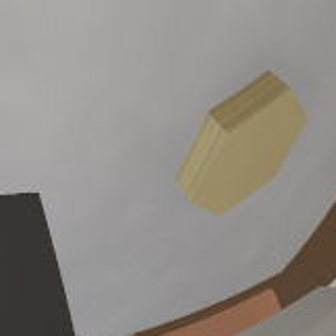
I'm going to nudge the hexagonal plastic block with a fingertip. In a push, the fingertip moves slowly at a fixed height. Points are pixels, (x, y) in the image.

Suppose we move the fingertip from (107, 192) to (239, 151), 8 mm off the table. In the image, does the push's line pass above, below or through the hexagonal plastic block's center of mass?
Through it

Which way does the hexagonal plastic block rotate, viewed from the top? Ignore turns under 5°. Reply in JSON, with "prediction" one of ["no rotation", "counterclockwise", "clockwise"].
{"prediction": "no rotation"}
